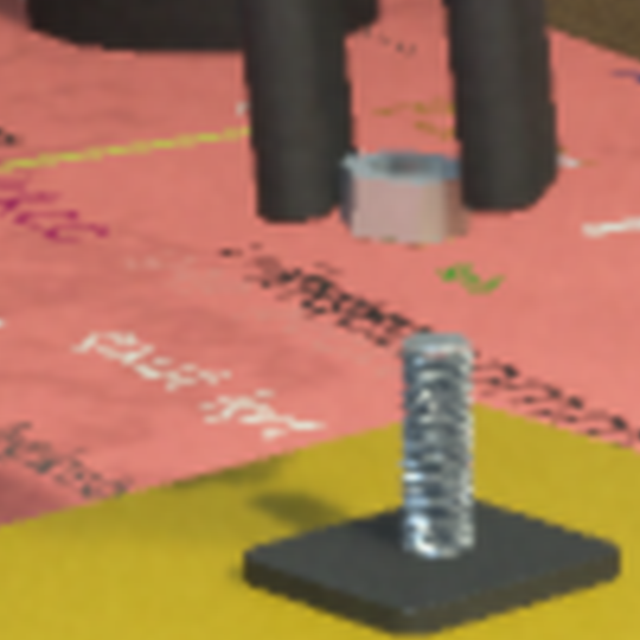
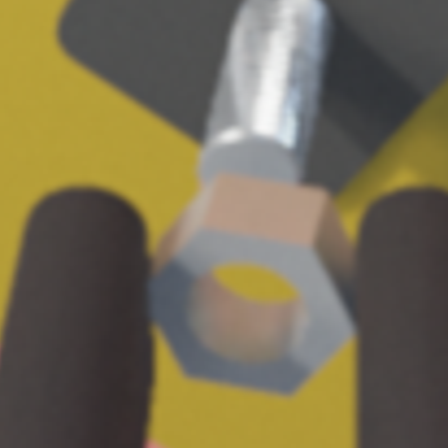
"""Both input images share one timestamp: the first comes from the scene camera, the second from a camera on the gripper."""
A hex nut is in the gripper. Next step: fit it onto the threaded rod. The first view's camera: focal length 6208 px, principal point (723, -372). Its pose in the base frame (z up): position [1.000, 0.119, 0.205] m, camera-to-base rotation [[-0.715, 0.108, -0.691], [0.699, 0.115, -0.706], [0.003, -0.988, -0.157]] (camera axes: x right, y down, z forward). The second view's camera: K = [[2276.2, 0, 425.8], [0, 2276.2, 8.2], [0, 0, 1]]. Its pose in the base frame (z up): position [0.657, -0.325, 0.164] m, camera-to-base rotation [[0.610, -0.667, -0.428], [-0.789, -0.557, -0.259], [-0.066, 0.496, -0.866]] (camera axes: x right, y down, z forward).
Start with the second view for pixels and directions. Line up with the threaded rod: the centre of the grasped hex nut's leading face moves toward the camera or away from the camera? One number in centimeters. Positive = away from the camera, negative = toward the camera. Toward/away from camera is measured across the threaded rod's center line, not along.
+0.29
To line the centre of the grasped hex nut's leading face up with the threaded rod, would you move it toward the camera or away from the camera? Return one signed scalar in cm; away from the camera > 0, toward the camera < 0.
+0.29
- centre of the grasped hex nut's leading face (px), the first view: (404, 228)
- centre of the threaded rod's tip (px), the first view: (436, 340)
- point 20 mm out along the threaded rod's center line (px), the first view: (435, 159)
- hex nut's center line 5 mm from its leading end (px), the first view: (406, 183)
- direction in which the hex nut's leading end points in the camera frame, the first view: [-0.05, 0.98, 0.17]
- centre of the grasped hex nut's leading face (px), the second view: (264, 254)
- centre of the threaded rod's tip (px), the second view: (248, 176)
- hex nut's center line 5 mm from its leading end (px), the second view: (251, 297)
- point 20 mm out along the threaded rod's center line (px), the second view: (209, 342)
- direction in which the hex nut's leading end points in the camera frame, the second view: [0.11, -0.49, 0.87]
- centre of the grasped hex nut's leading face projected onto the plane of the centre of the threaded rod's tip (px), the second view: (286, 151)
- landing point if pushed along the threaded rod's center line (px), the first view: (405, 345)
